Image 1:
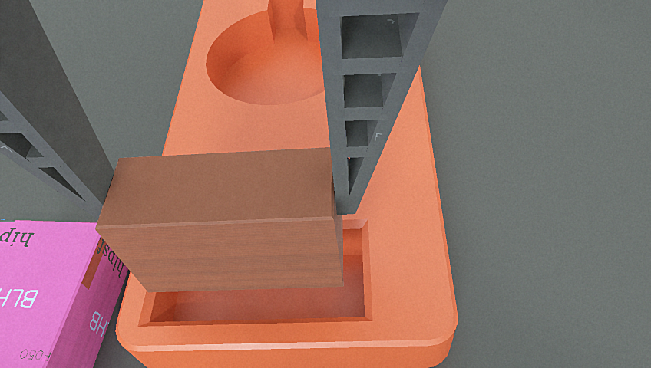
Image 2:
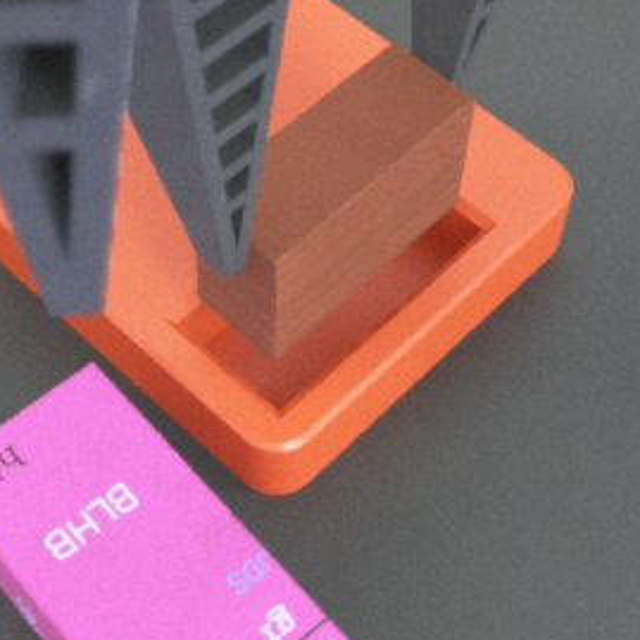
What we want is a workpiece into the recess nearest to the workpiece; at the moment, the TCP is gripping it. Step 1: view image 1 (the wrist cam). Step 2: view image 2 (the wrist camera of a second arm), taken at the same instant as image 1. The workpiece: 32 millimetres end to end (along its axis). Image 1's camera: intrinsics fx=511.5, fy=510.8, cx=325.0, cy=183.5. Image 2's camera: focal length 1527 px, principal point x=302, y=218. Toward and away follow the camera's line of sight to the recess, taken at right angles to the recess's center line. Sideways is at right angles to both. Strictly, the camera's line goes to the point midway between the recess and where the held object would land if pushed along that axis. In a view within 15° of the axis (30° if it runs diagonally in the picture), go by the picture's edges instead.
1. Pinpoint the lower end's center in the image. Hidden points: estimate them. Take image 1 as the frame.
x=248, y=256
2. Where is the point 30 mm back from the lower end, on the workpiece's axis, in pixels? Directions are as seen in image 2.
x=338, y=151
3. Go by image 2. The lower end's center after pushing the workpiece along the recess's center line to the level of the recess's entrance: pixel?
x=329, y=272
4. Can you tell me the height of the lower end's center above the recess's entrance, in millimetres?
7.6 mm
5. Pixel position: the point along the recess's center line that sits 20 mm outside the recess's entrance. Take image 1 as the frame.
x=242, y=232
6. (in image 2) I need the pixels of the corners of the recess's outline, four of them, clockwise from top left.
x=176, y=317, x=382, y=148, x=484, y=223, x=279, y=406
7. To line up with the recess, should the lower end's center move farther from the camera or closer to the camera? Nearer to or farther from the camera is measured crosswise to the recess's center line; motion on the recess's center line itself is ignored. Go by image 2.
Farther
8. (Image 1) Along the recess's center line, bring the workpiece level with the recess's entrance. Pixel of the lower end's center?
x=254, y=269
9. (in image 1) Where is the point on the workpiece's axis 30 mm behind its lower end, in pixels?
x=220, y=190
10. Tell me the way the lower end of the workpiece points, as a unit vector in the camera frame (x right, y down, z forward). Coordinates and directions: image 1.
[0.09, 0.60, 0.79]
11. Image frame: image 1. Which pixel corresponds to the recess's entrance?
x=258, y=270
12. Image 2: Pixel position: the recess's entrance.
x=334, y=269
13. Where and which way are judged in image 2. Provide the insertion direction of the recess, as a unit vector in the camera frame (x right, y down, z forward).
[-0.03, 0.59, 0.81]
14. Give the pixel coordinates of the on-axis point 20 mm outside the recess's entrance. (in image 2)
x=338, y=208
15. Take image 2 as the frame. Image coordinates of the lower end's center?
x=331, y=250
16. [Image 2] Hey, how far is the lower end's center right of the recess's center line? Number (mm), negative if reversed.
-0.9
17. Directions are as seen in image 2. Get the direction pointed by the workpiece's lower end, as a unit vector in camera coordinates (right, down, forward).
[-0.03, 0.59, 0.81]
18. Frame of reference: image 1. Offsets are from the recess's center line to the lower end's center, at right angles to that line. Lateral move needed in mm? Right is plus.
1.0 mm
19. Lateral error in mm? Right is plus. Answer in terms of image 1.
-1.0 mm
